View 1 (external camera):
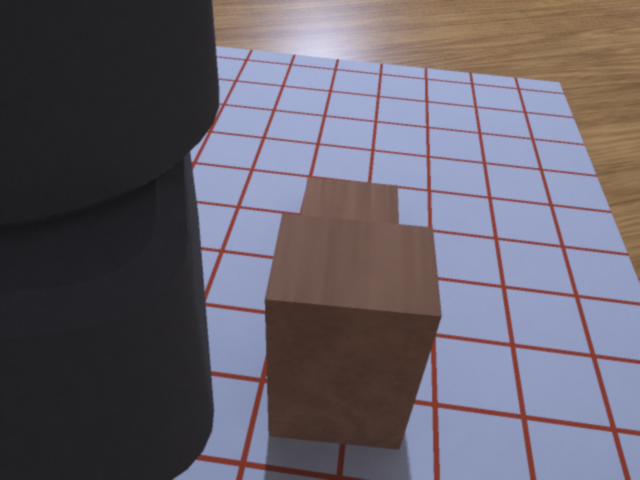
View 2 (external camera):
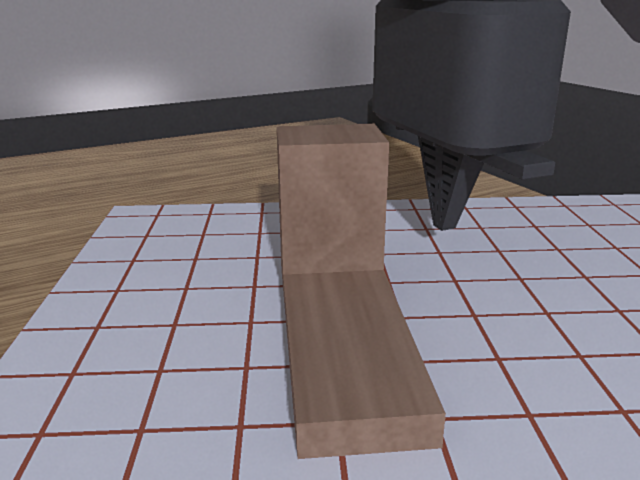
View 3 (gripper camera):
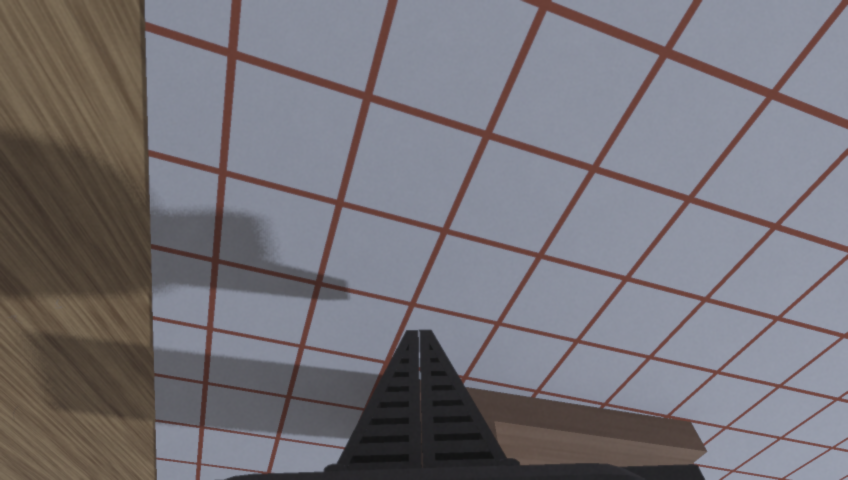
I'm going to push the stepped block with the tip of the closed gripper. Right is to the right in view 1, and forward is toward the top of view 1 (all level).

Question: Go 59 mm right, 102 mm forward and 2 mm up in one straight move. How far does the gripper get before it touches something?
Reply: About 22 mm
